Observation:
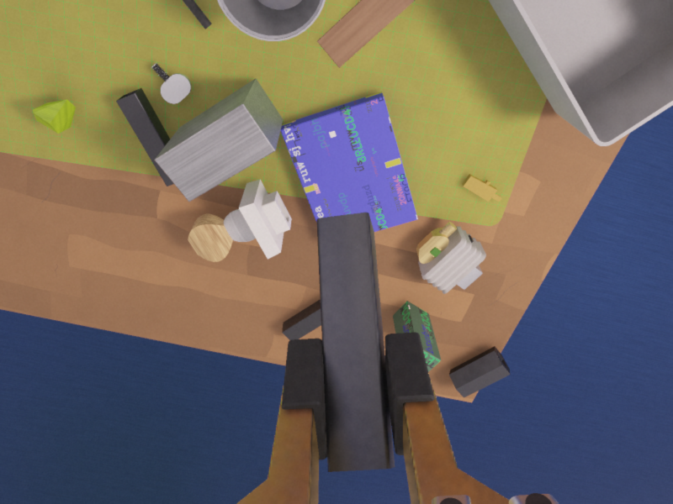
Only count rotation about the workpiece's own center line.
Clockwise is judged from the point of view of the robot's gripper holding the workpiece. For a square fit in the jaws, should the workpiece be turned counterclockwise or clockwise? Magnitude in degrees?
Clockwise, 7.7°
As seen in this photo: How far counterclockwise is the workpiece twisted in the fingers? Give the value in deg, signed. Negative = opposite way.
7.7
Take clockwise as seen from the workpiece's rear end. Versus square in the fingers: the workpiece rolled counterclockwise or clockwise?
Counterclockwise
